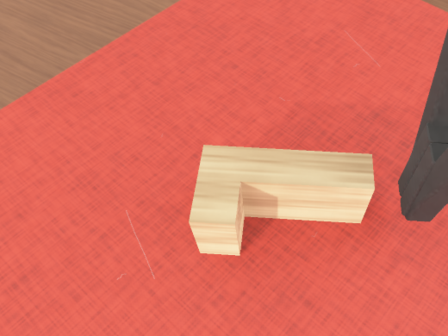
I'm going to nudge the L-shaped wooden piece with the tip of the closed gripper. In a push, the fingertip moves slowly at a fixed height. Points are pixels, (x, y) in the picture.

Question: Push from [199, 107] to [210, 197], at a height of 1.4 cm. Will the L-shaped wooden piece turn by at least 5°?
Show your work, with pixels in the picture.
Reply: In the picture, it goes mostly down.
The center of mass is at [271, 192].
The push's line passes left of the center of mass.
Pushing down, left of the center of mass, turns it counterclockwise.
Answer: Yes
